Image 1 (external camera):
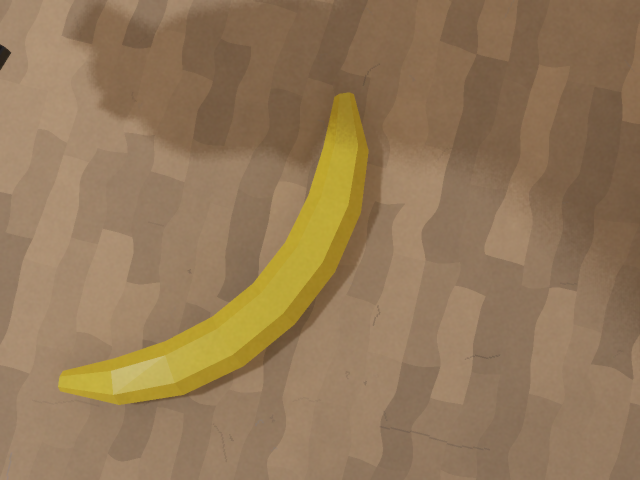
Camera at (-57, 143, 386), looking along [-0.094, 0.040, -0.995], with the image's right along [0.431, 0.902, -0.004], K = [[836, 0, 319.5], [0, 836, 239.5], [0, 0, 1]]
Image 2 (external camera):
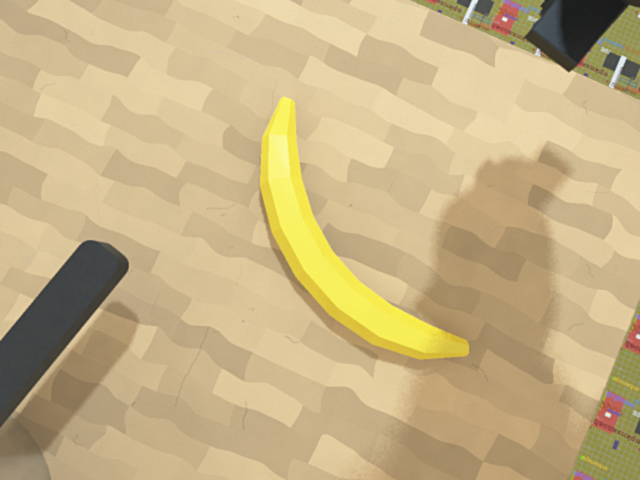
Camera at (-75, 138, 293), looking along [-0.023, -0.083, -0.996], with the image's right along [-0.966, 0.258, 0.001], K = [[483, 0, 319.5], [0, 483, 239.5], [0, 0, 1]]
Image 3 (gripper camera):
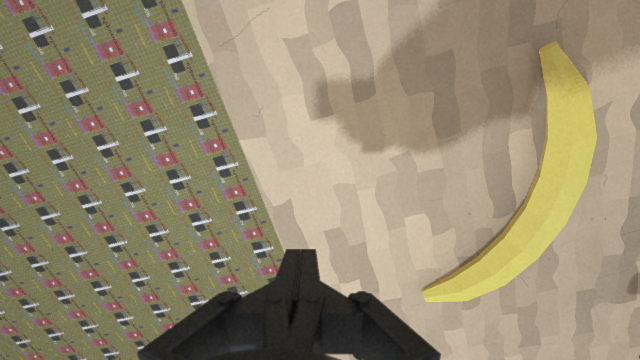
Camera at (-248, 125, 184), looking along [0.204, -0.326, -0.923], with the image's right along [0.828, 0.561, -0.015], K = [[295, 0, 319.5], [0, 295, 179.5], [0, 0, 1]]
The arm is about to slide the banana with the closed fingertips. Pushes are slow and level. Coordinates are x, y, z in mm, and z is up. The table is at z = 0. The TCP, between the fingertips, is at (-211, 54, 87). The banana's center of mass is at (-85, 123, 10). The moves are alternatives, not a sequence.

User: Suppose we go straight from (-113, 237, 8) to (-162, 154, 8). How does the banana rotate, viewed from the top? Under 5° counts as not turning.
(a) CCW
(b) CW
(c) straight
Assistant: a

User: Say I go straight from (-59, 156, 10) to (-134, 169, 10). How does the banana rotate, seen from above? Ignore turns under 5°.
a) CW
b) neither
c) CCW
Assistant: c

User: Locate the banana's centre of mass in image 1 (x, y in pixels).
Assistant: (256, 286)

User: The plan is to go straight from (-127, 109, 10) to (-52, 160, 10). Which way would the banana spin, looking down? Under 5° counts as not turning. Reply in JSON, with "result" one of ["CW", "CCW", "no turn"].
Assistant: {"result": "CW"}

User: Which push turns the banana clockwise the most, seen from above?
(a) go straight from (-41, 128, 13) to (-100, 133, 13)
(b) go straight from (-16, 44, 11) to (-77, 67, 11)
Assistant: (b)
